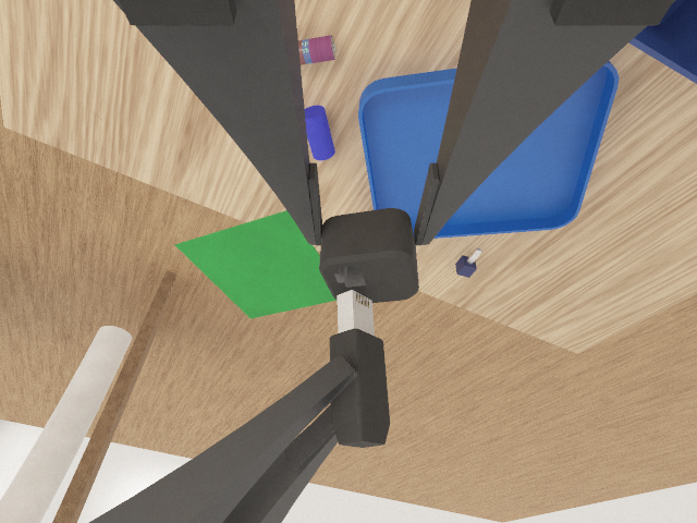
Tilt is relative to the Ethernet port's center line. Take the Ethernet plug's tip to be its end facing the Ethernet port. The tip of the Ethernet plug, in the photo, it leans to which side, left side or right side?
left
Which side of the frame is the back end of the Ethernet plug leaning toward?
Right
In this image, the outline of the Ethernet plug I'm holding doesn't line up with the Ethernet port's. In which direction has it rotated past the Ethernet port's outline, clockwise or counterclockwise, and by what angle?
Counterclockwise, 24°.
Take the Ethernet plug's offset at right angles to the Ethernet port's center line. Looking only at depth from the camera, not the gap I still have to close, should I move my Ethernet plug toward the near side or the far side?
Toward the near side.
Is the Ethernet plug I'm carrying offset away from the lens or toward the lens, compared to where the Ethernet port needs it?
It's offset away from the lens.
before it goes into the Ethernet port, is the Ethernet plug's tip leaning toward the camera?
yes
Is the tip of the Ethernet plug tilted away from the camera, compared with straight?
No
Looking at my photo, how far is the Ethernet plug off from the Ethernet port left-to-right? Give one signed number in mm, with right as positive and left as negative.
+1.0 mm
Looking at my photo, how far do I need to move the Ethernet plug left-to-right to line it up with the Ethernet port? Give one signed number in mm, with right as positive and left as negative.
-1.0 mm
